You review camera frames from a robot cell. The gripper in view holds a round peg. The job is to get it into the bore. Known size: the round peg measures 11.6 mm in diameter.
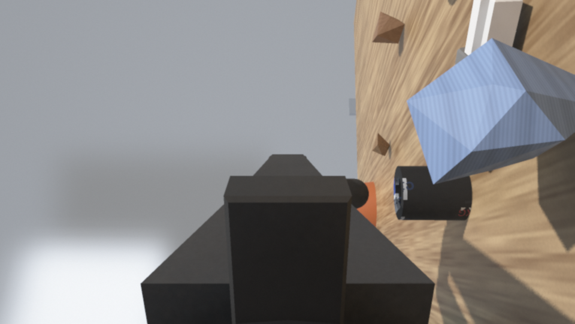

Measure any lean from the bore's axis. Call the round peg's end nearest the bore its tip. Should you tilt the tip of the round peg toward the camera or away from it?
toward
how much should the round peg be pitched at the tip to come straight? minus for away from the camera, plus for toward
+5.4°
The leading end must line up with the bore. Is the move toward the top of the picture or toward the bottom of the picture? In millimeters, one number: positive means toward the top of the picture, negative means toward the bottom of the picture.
0.4
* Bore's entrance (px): [398, 192]
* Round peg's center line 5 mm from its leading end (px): [355, 193]
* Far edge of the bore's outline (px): [395, 192]
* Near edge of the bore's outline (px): [401, 192]
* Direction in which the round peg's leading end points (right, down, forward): [1.00, 0.00, 0.00]
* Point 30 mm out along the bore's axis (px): [318, 192]
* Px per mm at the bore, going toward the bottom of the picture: 2.7
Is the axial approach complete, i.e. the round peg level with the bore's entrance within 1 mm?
No
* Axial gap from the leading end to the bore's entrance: 11.1 mm
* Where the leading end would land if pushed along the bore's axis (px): [398, 193]
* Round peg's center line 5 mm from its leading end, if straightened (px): [355, 193]
